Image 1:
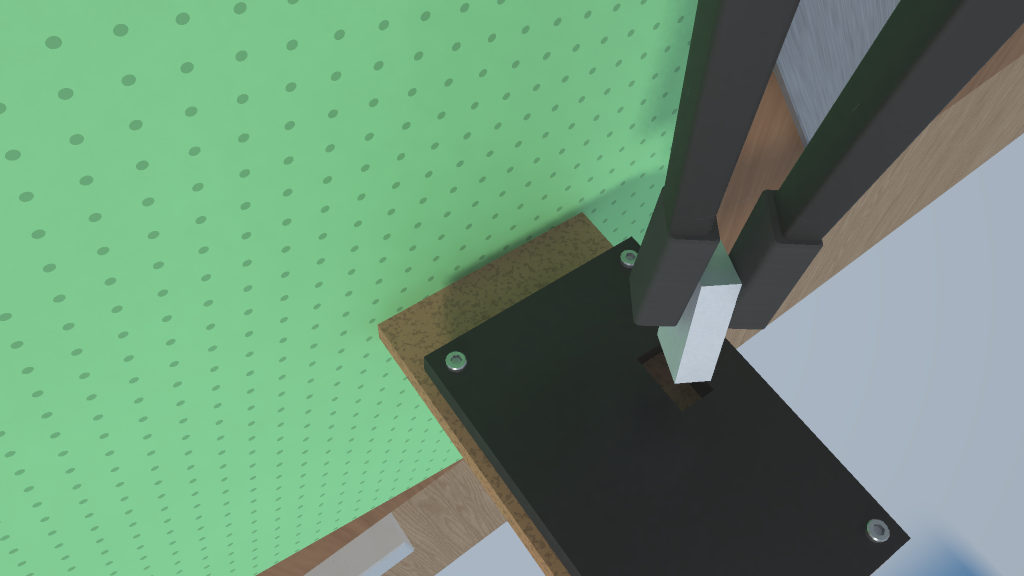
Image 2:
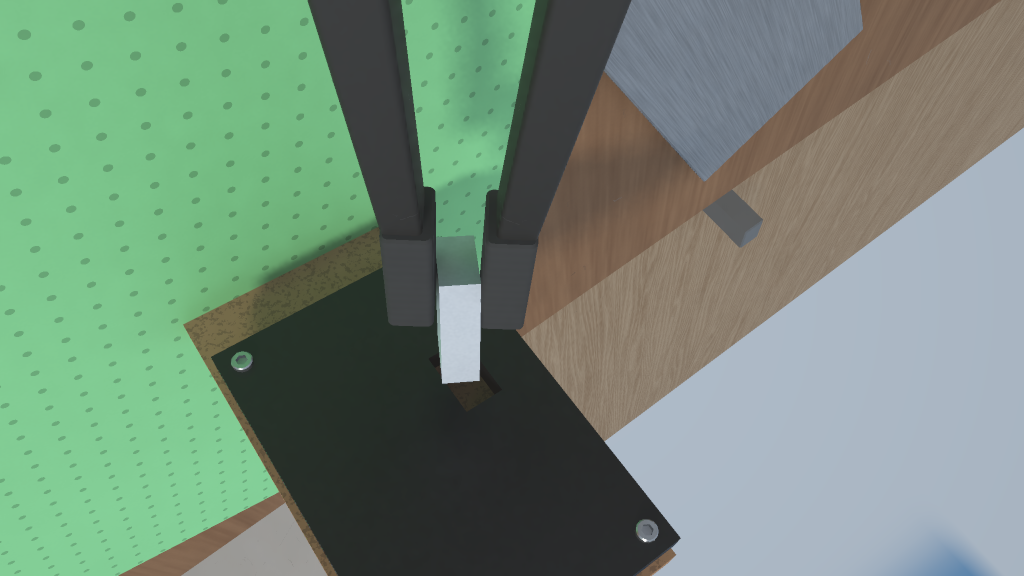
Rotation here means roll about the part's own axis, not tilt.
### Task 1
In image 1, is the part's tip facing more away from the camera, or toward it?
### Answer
Away
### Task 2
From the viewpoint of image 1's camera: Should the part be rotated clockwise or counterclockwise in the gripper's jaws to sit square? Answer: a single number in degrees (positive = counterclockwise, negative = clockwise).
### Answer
-6.3
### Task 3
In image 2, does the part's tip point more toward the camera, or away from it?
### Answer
Away
